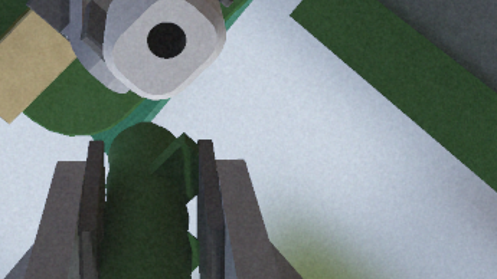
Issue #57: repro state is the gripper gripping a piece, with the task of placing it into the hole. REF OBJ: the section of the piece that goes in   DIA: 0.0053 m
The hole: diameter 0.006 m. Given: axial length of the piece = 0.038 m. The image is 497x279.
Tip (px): (145, 139)
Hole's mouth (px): (166, 40)
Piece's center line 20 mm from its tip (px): (145, 219)
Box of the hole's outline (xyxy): [147, 22, 185, 58]
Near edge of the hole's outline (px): (166, 22)
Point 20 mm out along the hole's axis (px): (170, 96)
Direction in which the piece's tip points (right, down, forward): [0.00, -0.22, 0.97]
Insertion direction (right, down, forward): [0.00, -0.28, 0.96]
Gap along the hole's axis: 25 mm
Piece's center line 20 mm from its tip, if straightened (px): (145, 228)
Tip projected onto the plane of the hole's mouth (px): (145, 63)
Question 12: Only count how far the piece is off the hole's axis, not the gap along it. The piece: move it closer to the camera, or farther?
Closer
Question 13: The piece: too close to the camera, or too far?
Too far
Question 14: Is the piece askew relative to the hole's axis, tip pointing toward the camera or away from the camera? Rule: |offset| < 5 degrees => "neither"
neither
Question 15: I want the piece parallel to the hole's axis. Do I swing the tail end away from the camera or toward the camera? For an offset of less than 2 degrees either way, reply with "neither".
Away
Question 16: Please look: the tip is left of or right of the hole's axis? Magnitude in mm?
3 mm left
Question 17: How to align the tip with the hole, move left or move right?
Right
